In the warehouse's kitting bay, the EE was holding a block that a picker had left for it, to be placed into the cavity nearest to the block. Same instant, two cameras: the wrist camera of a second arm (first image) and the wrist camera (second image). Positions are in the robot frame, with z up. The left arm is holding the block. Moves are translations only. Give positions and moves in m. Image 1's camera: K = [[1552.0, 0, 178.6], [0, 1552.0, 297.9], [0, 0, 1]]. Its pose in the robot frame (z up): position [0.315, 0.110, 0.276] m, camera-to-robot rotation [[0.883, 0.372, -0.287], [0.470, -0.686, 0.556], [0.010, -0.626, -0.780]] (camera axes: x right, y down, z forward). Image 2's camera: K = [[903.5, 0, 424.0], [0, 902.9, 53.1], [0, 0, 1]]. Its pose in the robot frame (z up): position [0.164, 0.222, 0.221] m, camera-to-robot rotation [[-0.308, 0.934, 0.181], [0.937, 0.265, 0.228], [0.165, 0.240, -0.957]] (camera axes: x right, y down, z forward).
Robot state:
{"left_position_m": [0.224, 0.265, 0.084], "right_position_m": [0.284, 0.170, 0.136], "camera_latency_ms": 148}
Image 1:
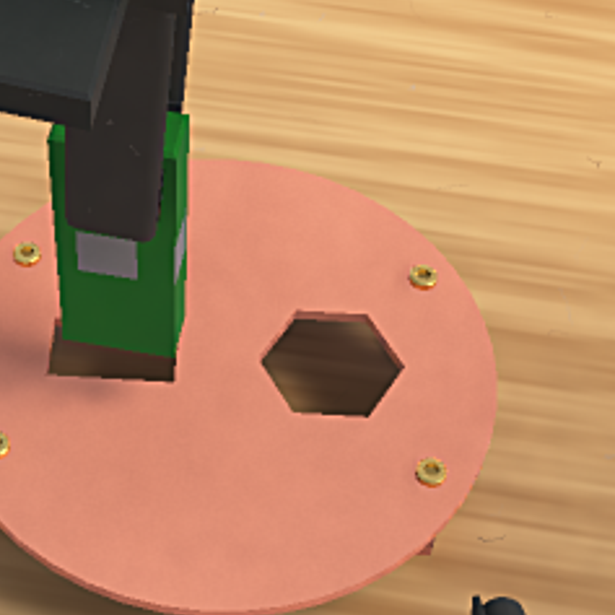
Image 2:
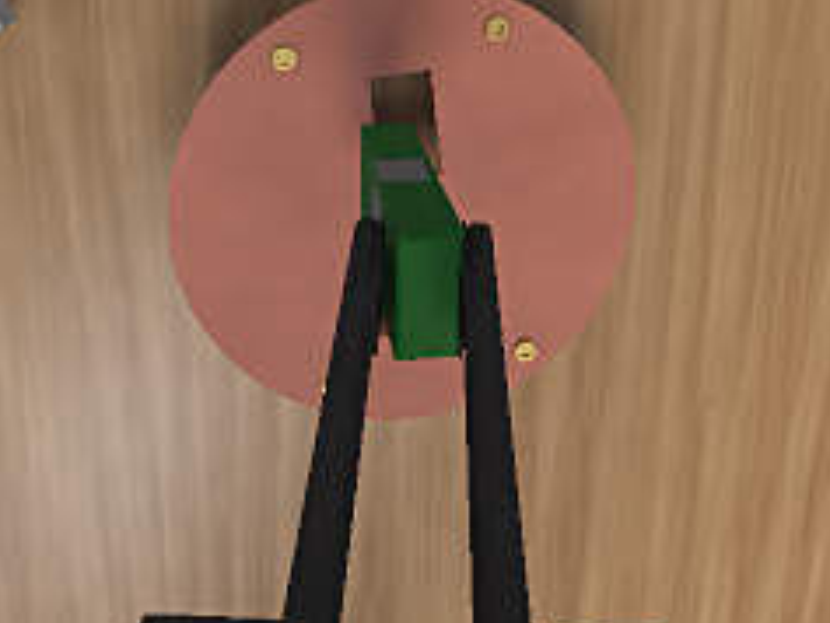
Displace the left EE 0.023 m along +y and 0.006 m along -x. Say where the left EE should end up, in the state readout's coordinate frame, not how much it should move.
[0.218, 0.288, 0.084]
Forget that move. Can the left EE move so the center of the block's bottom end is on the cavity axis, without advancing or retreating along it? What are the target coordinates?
[0.218, 0.270, 0.084]
